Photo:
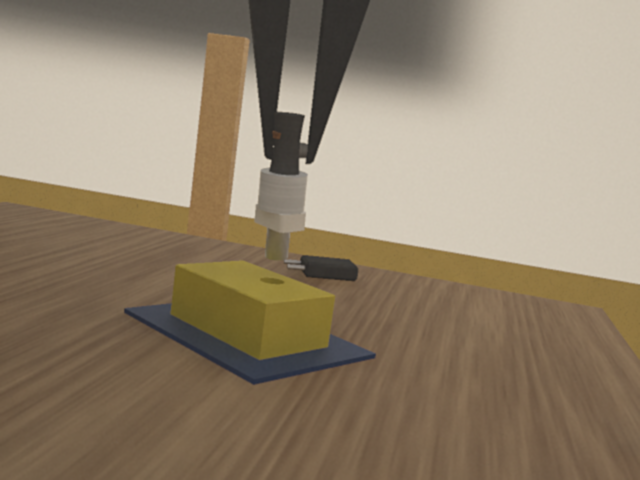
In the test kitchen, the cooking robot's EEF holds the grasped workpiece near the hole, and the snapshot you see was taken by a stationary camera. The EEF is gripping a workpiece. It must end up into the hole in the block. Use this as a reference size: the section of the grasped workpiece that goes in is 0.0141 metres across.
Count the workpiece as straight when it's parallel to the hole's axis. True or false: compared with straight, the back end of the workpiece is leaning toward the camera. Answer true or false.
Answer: true

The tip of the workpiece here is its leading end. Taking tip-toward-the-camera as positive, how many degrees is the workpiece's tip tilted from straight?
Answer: -6 degrees

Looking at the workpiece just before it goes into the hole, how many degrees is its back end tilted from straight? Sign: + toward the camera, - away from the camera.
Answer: +6°

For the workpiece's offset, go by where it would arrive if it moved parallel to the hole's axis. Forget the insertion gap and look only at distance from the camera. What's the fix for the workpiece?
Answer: Move it toward the camera.

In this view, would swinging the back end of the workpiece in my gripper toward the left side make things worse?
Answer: Yes

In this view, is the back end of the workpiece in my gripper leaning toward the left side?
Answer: Yes

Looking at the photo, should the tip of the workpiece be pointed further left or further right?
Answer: It should be pointed further left.
